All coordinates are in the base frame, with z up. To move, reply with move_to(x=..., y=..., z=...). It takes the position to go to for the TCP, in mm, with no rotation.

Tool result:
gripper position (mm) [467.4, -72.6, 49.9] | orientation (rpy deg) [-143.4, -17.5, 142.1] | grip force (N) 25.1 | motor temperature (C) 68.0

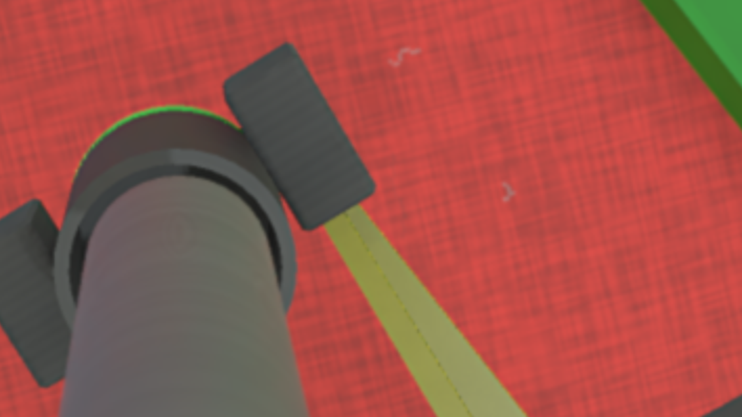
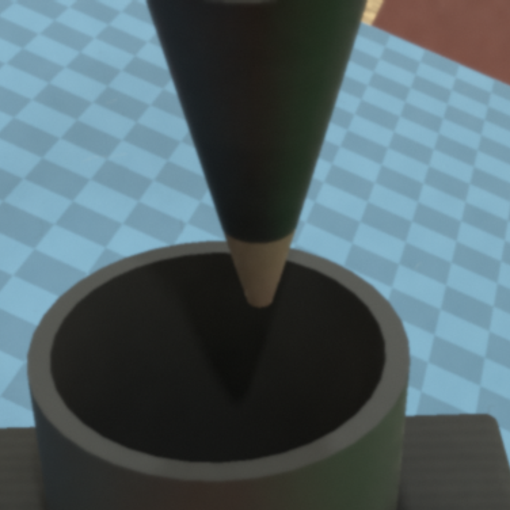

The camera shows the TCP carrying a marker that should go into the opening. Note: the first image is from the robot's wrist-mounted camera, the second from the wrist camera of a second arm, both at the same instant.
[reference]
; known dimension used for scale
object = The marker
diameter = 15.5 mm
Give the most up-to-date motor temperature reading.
68.0 C
